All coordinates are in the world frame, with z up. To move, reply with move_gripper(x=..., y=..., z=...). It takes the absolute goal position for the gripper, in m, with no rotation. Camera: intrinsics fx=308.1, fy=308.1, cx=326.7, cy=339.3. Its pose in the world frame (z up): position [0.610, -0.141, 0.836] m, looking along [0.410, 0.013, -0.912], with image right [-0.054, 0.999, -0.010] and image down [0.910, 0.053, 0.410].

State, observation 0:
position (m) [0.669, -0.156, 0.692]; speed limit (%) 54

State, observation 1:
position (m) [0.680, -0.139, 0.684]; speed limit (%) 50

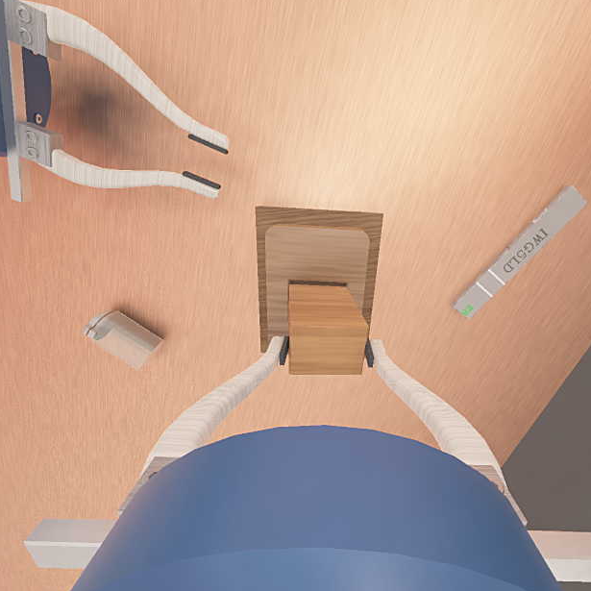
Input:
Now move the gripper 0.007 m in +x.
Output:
move_gripper(x=0.687, y=-0.139, z=0.684)
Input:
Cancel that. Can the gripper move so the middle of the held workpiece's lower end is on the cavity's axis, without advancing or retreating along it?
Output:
move_gripper(x=0.680, y=-0.139, z=0.684)
